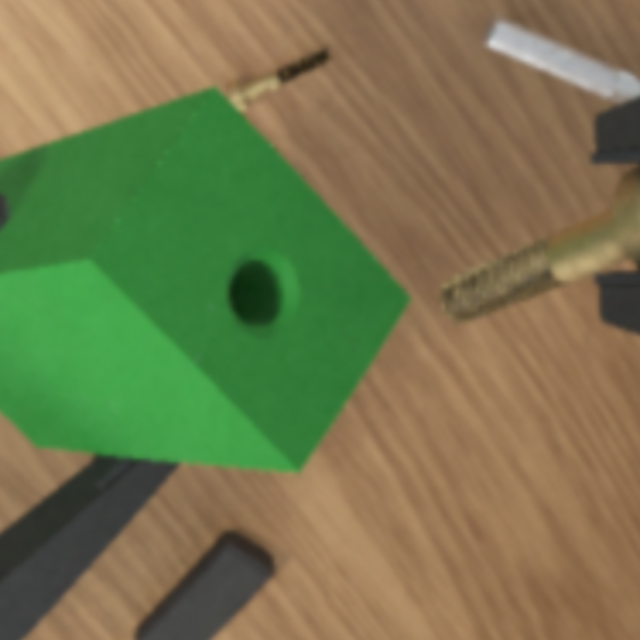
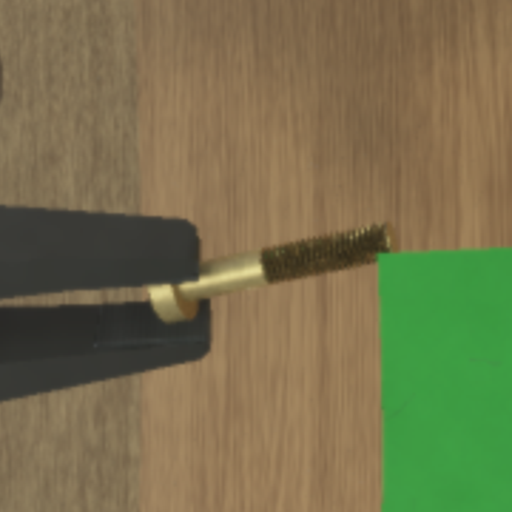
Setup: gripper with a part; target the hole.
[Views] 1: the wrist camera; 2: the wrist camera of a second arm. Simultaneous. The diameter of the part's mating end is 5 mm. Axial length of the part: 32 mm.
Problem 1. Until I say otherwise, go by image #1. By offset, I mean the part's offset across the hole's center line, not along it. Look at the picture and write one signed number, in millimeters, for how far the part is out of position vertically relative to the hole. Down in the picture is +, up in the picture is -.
+2.5 mm
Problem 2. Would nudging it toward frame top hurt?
No
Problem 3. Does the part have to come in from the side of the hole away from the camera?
Yes
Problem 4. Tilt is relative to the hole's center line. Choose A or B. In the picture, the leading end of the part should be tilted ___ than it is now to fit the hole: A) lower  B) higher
B
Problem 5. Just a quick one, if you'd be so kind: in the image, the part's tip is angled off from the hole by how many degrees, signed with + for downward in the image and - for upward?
+10.4°
